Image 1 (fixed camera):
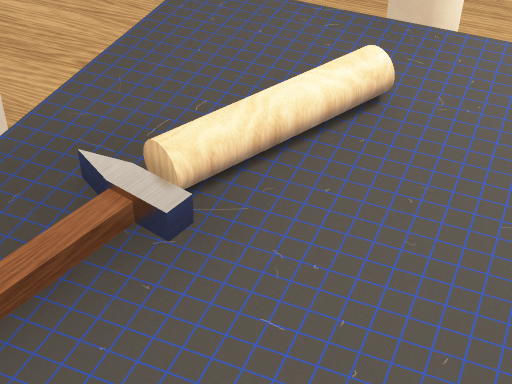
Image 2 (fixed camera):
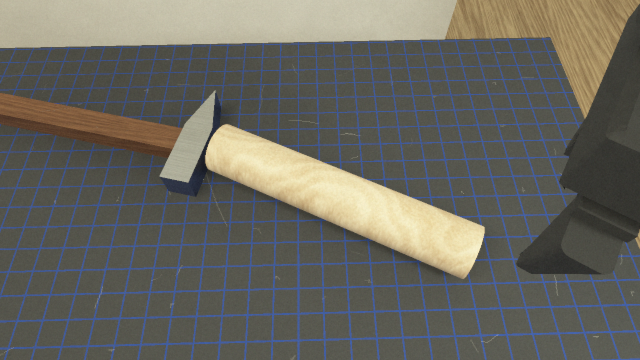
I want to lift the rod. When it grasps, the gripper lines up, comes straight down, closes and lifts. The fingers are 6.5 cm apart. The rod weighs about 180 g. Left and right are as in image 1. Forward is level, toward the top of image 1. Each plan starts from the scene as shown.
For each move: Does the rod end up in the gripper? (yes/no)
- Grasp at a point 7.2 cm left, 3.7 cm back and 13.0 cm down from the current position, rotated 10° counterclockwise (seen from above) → yes
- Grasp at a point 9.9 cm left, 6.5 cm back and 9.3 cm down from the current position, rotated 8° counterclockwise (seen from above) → no
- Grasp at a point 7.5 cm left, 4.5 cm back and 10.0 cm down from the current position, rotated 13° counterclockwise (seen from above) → no
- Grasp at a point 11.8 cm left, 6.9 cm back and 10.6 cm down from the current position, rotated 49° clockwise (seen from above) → no
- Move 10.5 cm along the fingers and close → no
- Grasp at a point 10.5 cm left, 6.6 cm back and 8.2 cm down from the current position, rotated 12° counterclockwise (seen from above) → no
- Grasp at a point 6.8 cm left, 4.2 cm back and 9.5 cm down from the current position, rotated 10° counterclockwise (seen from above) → no
